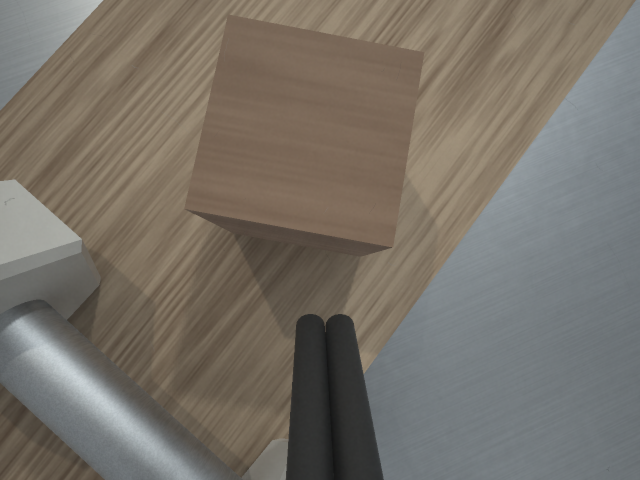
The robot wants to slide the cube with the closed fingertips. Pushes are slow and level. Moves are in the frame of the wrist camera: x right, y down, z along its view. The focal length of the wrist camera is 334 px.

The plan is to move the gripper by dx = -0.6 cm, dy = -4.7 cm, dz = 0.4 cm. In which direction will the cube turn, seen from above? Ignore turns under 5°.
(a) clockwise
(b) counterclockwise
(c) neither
c

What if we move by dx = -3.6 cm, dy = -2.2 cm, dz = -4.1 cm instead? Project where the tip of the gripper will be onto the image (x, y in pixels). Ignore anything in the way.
(111, 274)

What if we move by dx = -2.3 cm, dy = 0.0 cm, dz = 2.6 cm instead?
(261, 316)
